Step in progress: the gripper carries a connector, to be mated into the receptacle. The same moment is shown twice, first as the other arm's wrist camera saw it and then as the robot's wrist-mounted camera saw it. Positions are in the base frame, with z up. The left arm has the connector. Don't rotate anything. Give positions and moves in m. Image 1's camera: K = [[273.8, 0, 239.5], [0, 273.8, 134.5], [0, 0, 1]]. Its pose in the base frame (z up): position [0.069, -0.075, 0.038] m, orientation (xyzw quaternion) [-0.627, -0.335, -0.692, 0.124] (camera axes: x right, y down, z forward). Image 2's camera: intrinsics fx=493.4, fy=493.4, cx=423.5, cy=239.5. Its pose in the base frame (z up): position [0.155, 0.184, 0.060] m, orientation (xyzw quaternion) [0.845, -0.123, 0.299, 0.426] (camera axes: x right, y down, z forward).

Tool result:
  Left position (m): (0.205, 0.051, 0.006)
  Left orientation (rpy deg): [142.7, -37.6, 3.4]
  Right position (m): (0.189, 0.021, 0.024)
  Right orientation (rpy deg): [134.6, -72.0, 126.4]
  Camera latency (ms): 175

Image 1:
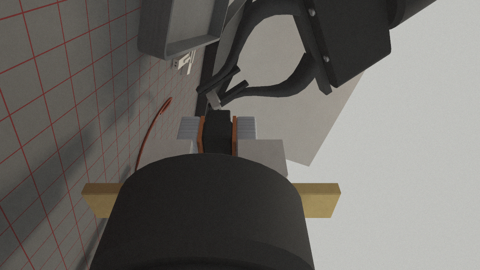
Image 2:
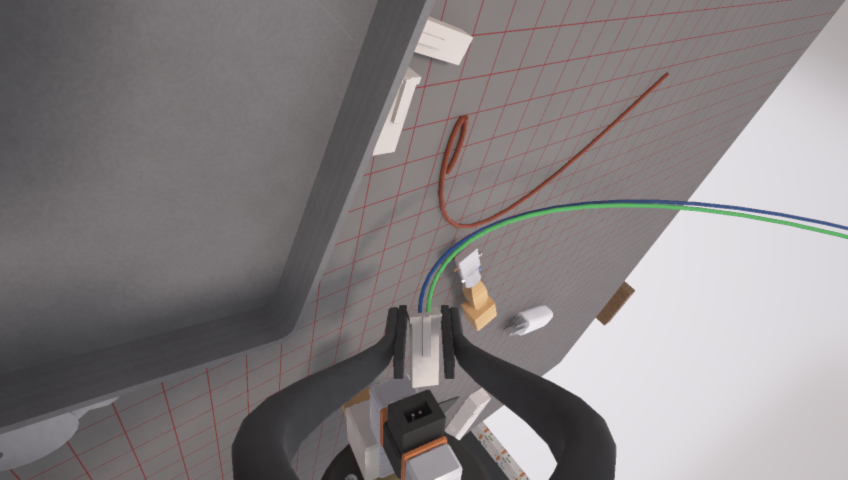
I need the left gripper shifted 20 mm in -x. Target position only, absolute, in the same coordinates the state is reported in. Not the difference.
(0.185, 0.051, 0.006)

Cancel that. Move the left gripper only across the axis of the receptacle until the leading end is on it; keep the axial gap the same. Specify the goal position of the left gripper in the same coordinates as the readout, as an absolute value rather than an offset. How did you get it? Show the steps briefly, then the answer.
Now at (0.205, 0.051, 0.006)
Move by (-0.003, 0.001, 0.001)
x: 0.205 - 0.003 = 0.202
y: 0.051 + 0.001 = 0.052
z: 0.006 + 0.001 = 0.007
=> (0.202, 0.052, 0.007)
